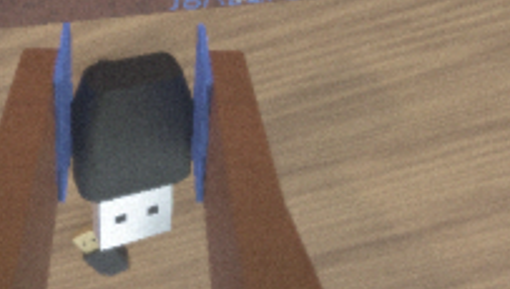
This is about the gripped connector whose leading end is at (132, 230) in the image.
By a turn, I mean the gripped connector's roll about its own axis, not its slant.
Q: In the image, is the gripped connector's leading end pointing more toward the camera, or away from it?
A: away
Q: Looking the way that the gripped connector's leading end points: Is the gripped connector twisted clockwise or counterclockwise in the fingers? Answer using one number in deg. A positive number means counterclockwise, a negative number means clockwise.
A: 19
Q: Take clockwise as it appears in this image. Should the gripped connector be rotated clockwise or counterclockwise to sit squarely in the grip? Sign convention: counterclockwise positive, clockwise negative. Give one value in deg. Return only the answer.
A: -19
